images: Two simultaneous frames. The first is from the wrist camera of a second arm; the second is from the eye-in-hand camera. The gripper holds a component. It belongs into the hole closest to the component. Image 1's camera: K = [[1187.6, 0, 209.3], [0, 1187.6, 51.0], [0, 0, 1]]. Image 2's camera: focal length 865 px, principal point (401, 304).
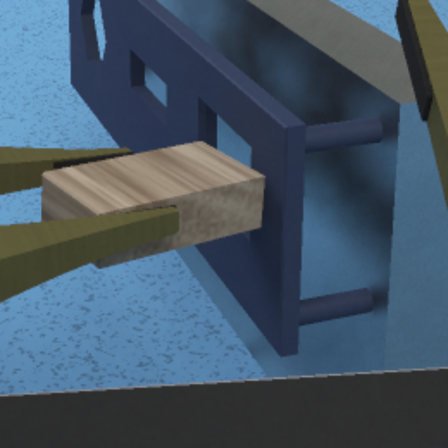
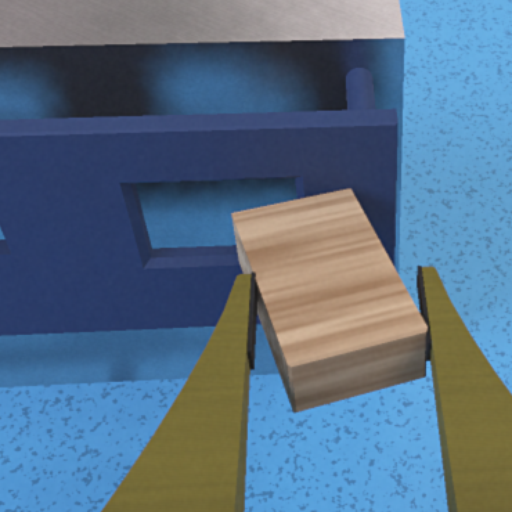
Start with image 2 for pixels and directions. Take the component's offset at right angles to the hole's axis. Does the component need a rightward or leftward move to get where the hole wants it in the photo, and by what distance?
Leftward, 13 mm

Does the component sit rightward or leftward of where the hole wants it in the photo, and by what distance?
Rightward, 13 mm

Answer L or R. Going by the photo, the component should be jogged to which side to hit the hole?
L

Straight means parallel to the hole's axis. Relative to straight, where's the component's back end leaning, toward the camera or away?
It's leaning toward the camera.

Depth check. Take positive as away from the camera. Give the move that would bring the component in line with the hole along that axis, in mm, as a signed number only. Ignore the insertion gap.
+4

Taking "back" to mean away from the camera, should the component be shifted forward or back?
back

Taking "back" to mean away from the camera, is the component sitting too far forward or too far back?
too far forward

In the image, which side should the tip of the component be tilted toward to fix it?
Right

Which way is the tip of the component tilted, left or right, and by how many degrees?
Left, 15 degrees

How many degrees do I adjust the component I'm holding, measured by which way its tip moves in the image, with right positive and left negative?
15°
